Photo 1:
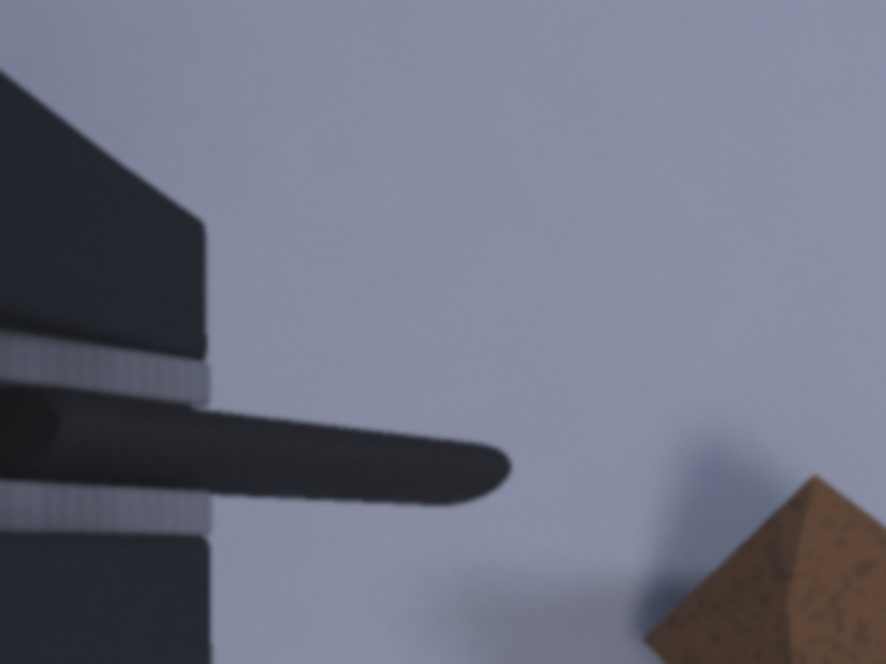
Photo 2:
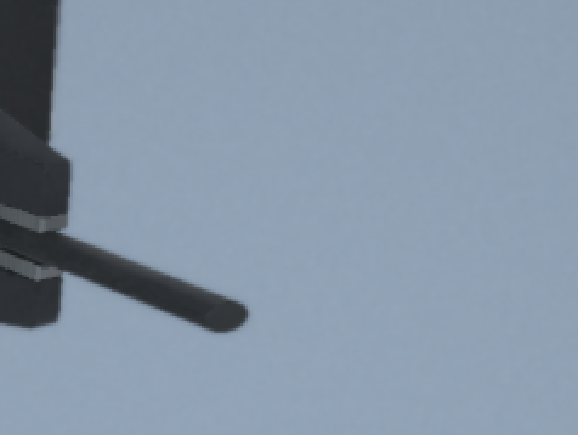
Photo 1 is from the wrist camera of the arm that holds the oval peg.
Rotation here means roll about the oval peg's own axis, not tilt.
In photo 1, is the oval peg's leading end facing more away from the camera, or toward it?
away
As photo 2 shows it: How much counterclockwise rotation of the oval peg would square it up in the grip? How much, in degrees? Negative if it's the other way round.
8
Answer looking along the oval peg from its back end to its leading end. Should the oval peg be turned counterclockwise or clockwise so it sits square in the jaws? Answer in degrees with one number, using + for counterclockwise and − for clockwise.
-8
